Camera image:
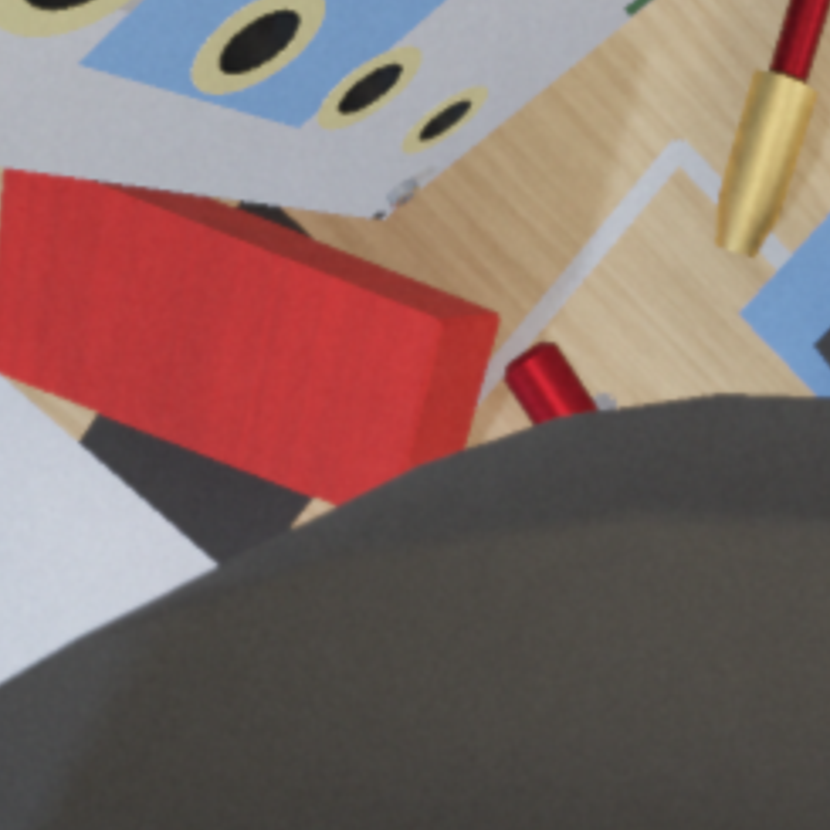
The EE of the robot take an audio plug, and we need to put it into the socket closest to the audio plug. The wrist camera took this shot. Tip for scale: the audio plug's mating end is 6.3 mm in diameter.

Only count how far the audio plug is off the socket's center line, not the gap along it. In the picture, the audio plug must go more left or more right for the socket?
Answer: More right
